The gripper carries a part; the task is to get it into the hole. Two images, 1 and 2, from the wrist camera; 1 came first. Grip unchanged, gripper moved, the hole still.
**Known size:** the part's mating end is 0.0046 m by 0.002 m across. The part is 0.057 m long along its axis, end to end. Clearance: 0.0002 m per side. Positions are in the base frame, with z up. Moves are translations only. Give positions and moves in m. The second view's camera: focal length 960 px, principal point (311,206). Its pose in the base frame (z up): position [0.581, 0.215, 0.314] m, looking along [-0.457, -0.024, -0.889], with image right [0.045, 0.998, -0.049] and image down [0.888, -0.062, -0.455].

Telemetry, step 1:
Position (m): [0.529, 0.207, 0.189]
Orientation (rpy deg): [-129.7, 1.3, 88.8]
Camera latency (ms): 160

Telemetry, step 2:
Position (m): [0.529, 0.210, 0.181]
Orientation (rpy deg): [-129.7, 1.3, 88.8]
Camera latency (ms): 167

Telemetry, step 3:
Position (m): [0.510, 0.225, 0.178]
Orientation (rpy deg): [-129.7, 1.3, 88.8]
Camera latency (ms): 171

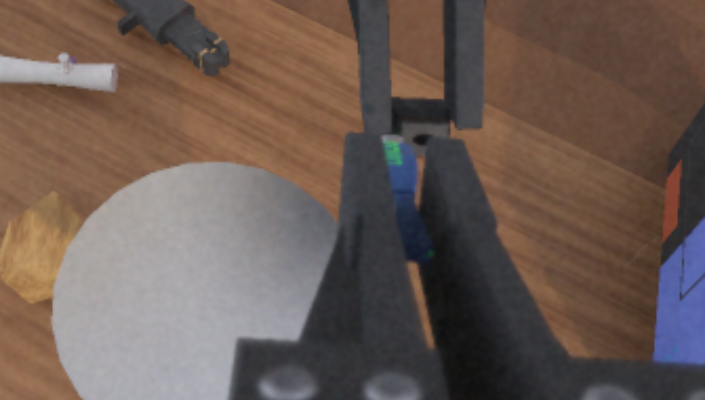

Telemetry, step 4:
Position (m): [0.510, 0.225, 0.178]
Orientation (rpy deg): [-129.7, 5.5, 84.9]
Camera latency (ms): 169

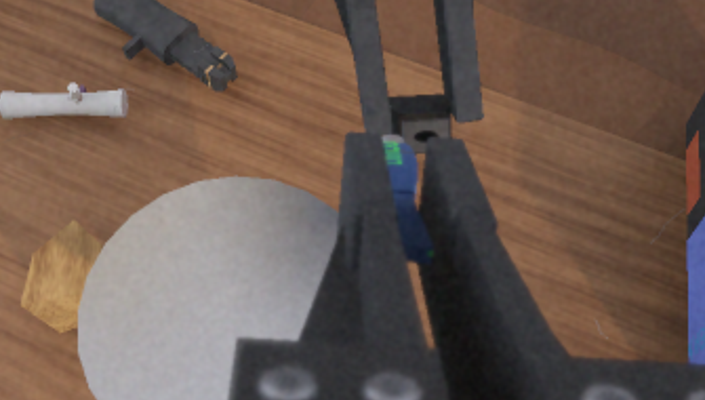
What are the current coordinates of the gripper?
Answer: [0.510, 0.225, 0.178]
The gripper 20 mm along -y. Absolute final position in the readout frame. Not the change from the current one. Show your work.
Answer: Now at [0.510, 0.225, 0.178]
Move by [0.000, -0.020, 0.000]
x: 0.510 + 0.000 = 0.510
y: 0.225 - 0.020 = 0.205
z: 0.178 + 0.000 = 0.178
Answer: [0.510, 0.205, 0.178]
